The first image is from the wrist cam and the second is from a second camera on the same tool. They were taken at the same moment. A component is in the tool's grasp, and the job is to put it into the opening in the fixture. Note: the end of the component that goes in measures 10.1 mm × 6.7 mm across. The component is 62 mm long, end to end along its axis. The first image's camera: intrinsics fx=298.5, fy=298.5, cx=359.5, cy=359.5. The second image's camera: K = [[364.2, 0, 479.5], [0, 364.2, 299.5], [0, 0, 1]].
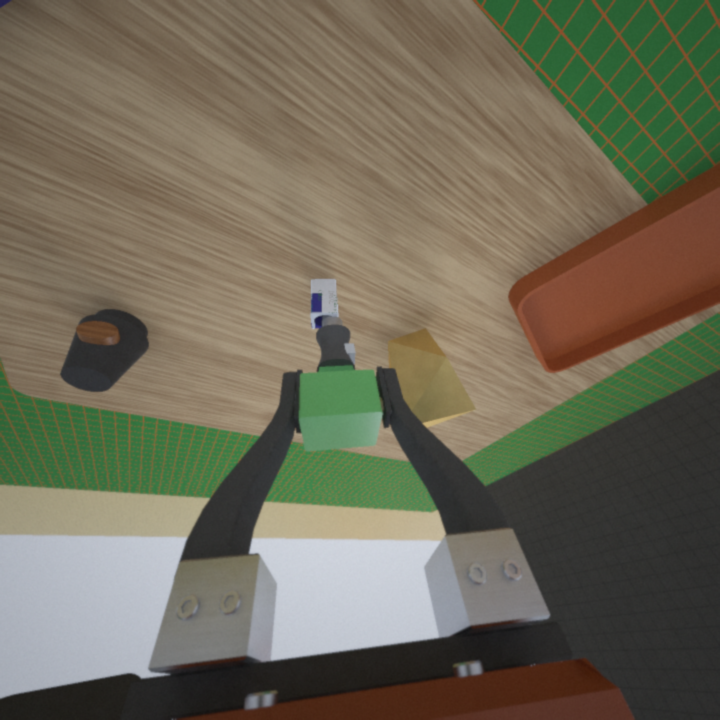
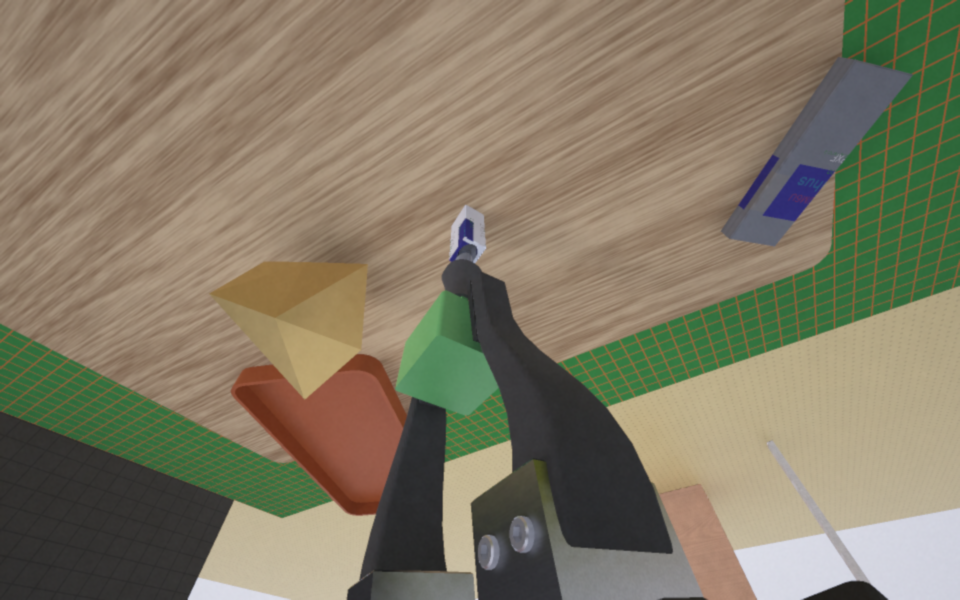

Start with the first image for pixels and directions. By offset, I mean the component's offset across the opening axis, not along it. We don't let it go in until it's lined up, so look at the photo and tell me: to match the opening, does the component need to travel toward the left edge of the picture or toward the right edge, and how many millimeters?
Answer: Toward the left edge, 4 mm
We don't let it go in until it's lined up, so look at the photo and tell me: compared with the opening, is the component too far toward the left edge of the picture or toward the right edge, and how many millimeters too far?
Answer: Toward the right edge, 4 mm
